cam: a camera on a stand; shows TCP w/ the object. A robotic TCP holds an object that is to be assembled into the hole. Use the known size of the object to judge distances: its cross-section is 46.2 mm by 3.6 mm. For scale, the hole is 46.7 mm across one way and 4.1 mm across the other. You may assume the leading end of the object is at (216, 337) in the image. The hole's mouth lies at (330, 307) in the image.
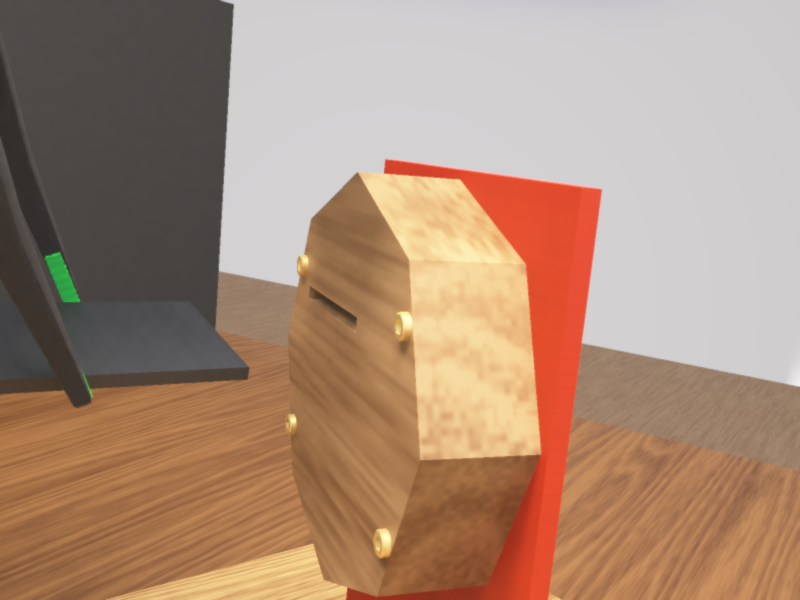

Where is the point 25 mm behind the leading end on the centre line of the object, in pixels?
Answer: (126, 340)

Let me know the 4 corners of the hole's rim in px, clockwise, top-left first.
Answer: (309, 285), (357, 317), (355, 332), (308, 298)

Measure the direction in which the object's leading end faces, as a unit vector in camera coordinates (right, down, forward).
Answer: [0.84, -0.01, 0.55]

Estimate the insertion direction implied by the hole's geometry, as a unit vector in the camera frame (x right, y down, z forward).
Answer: [0.93, 0.02, 0.37]

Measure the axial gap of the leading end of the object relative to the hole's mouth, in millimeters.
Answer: 32.5

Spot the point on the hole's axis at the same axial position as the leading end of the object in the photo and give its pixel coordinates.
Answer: (217, 305)

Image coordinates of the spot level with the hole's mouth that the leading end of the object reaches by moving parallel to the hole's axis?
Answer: (329, 338)

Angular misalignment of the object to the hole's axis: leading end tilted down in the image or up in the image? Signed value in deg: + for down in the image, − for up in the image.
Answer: -2

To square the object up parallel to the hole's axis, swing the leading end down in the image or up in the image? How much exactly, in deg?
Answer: 2 degrees down

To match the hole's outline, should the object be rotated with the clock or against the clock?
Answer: against

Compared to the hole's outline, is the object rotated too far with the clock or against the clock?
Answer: with

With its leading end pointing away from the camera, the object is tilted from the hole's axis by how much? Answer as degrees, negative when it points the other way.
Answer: 12

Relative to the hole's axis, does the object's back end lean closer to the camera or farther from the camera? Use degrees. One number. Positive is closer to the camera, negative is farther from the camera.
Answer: 12

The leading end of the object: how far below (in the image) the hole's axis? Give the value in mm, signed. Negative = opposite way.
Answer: 9.0

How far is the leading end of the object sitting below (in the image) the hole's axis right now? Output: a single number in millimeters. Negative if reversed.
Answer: 9.0
